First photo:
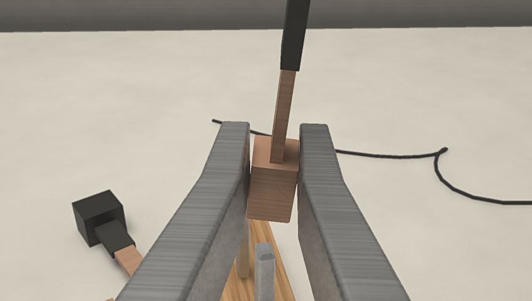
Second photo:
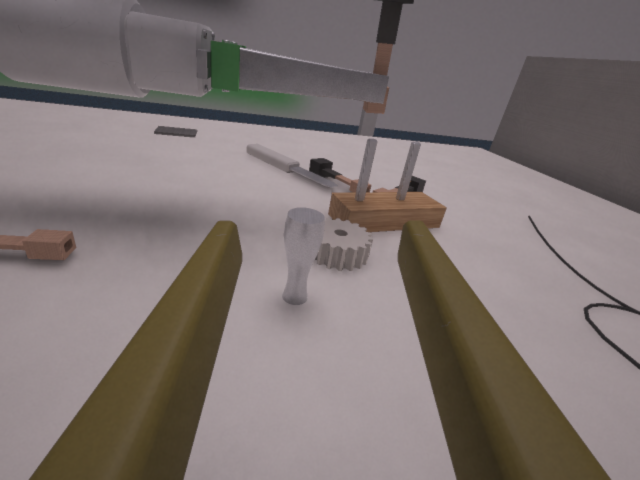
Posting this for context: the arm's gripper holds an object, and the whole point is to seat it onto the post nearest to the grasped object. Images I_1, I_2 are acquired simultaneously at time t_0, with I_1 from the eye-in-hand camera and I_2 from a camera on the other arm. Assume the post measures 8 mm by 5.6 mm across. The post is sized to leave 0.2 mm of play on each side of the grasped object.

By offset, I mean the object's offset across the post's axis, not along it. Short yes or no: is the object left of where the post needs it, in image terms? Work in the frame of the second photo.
Yes
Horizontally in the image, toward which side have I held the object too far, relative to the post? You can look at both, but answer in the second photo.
The left.
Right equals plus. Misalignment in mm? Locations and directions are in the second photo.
-4 mm
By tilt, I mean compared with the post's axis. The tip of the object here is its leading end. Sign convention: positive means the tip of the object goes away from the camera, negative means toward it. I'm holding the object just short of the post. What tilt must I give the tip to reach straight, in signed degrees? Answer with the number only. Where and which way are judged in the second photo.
-6.6
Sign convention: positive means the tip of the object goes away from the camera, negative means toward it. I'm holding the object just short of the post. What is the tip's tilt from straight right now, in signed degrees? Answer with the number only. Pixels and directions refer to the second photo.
6.6
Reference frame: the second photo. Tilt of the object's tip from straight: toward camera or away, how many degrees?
Away, 6.6°
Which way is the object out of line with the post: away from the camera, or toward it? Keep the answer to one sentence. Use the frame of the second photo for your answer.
It is out of line toward the camera.
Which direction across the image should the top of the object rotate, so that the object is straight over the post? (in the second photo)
Right
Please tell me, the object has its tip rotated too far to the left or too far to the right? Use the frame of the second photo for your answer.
Too far to the right.
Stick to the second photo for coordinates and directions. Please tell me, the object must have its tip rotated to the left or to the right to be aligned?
To the left.
